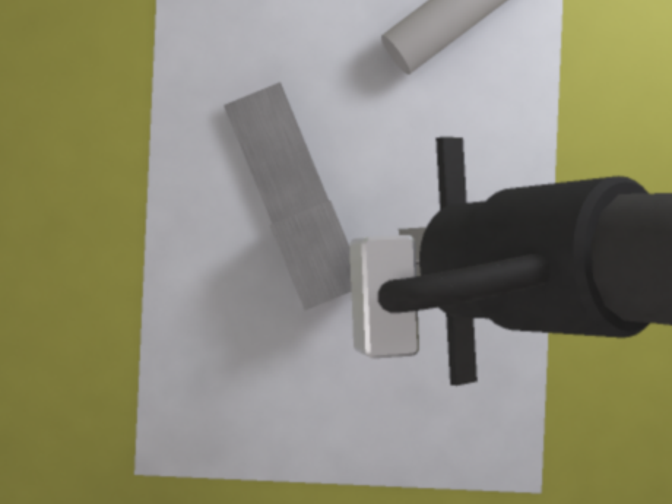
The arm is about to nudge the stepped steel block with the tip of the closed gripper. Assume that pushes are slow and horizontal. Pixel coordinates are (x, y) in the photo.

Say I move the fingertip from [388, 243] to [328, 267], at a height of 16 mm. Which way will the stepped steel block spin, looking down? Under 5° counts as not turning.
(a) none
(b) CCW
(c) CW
c
